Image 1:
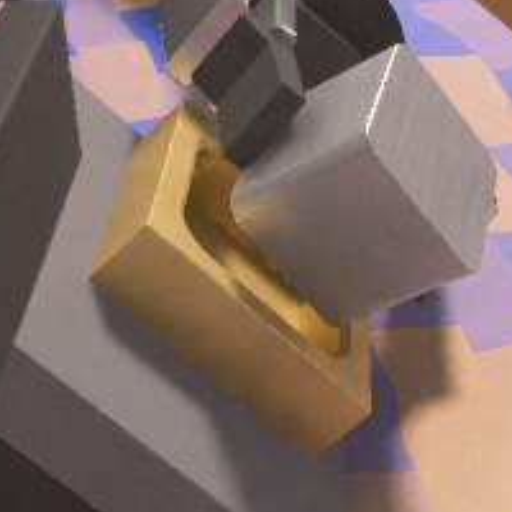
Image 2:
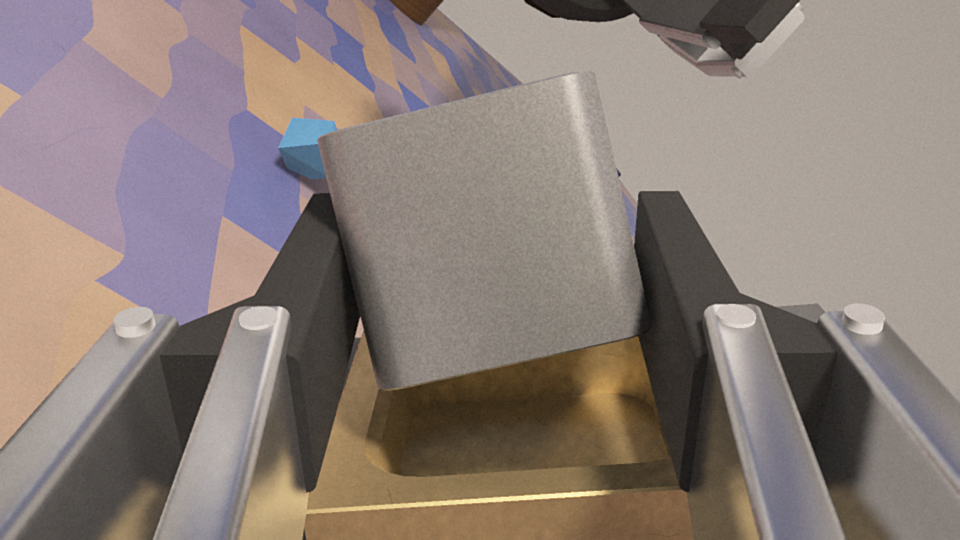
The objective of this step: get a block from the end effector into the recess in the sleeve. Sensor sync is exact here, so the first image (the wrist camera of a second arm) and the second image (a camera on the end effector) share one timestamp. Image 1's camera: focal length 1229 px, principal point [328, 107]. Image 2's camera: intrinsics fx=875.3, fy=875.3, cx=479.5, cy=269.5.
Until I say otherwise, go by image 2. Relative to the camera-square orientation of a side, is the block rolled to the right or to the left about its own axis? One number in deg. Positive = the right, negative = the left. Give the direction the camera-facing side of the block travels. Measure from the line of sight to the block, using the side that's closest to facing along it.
-4
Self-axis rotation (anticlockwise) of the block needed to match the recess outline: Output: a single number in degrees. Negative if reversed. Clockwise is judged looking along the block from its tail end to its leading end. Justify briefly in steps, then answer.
Across its leading end, its midline runs from [395, 368] to [639, 314]
Matched to the recess, that would run from [395, 368] to [639, 313]
So it's rolled about 0°
=> 0
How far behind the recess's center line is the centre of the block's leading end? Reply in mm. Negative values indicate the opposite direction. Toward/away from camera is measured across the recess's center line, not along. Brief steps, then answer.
Image 2: leading end at [516, 341], recess at [526, 383]
Image 1: leading end at [304, 215], recess at [272, 242]
Let g be the gap along the axis, d the offset away from image 2's camera, and s the offset to the right in image 2
s ≈ -1.3 mm
In image 2 it looks 7.2 mm out along the axis: 0.88 g + 0.47 d = 7.2
In image 1 it looks 9.9 mm out along the axis: 0.92 g - 0.37 d - 0.14 s = 9.9
Solving: g = 9.5 mm, d = -2.5 mm
=> -2.5
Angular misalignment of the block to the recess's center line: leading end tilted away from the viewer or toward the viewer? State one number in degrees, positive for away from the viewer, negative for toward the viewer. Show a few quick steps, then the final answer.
If it were straight, the block would be seen about 64° from end-on
It's seen about 81° from end-on
Its tail end leans 81 - 64 = 17° away from the viewer, so its leading end points toward the viewer
=> -17
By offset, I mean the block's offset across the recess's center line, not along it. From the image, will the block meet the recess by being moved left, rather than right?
No
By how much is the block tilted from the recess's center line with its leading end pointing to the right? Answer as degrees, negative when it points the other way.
8
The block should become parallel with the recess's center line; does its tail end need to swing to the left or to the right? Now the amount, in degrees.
right, 8 degrees
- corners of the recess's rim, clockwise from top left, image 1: [207, 132], [344, 254], [344, 365], [183, 229]
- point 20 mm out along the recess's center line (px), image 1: [332, 190]
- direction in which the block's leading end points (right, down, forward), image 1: [-0.77, 0.40, 0.49]
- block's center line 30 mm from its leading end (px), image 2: [475, 167]
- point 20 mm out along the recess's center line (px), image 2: [518, 277]
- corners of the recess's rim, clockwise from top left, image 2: [402, 334], [645, 316], [697, 451], [369, 472]
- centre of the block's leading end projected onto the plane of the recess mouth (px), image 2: [520, 391]
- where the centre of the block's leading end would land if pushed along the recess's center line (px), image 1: [276, 240]
